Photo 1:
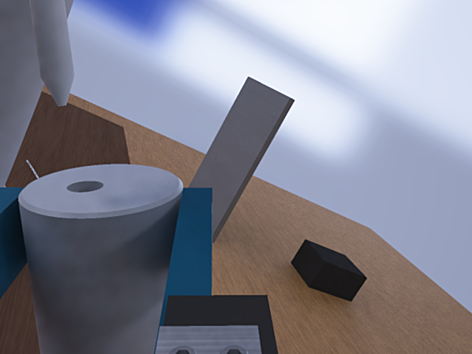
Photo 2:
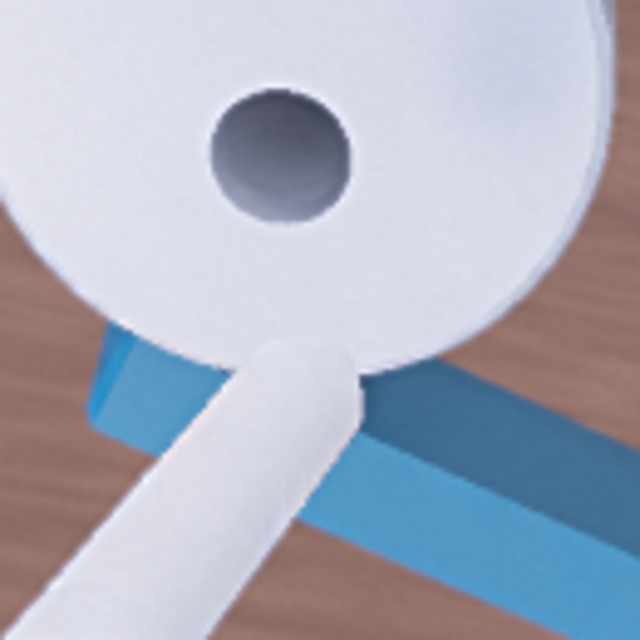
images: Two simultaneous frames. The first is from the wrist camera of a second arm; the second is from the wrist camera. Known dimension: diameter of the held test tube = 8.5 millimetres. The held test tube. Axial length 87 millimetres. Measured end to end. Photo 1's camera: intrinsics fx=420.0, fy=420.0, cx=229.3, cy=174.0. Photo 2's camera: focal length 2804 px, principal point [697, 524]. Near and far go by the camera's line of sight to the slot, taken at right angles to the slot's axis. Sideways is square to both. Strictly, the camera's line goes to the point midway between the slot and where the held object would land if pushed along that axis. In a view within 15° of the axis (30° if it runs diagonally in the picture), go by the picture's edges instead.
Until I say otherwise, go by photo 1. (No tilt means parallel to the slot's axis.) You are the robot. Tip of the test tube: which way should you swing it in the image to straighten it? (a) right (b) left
b
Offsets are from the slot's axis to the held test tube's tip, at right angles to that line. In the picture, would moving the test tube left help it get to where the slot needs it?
No
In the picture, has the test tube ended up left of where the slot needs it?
Yes
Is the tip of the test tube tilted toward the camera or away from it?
toward
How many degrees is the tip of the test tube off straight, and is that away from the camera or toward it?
12°, toward the camera
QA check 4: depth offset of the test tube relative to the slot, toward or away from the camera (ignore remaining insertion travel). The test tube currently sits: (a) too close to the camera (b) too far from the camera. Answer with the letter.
a
